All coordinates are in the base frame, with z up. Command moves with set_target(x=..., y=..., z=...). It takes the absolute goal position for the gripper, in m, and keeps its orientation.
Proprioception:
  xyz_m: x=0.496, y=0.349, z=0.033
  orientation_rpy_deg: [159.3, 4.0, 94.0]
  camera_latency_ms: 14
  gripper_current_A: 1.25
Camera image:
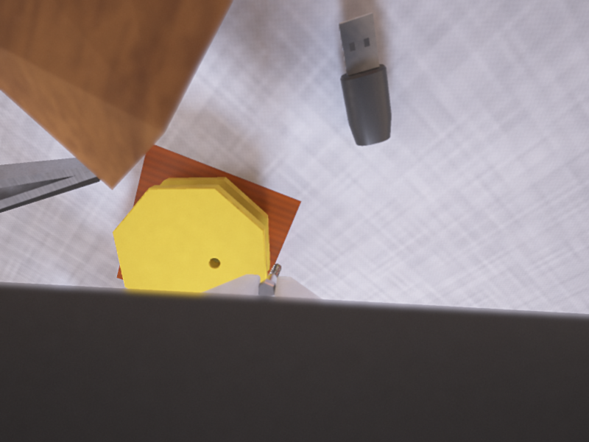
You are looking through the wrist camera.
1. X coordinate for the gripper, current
0.496
